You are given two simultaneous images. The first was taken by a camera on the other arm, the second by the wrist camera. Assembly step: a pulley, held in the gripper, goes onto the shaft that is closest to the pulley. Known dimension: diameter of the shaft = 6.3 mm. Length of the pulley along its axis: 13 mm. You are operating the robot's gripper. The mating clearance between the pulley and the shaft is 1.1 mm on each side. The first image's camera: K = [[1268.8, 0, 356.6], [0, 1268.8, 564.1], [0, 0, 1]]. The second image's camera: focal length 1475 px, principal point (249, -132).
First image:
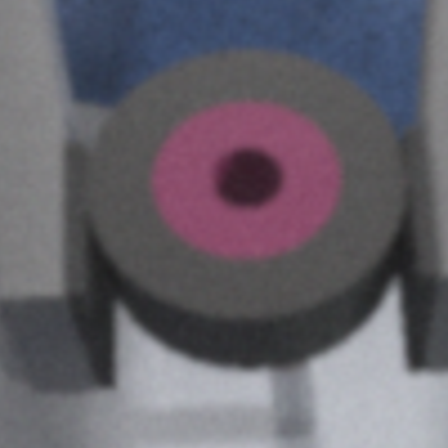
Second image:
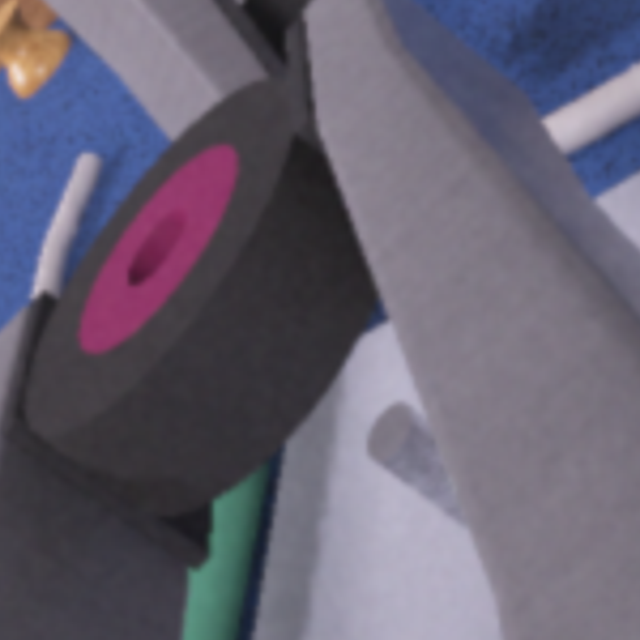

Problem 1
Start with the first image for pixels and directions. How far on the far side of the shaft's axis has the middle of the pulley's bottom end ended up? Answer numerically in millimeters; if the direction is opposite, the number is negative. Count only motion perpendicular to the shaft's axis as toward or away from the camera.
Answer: 4.4
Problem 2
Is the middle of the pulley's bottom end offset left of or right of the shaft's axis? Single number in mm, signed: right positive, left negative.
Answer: -2.7
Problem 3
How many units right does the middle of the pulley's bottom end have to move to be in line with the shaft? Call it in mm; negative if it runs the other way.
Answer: 2.7
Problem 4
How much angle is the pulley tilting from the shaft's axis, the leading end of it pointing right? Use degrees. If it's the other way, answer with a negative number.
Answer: -1
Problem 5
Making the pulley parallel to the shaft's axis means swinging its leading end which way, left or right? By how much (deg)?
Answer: right, 1 deg
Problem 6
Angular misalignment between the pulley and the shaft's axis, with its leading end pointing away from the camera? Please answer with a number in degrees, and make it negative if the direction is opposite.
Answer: 3
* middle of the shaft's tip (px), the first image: (288, 354)
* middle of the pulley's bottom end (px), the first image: (253, 242)
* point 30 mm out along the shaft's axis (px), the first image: (272, 216)
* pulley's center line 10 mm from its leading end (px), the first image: (248, 194)
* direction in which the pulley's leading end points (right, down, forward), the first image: [-0.02, 0.34, 0.94]
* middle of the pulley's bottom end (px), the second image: (266, 327)
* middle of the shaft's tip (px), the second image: (389, 431)
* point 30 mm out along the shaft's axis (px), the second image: (161, 259)
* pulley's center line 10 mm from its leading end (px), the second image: (183, 265)
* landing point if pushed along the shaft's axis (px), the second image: (417, 442)
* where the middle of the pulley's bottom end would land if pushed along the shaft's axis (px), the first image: (265, 330)
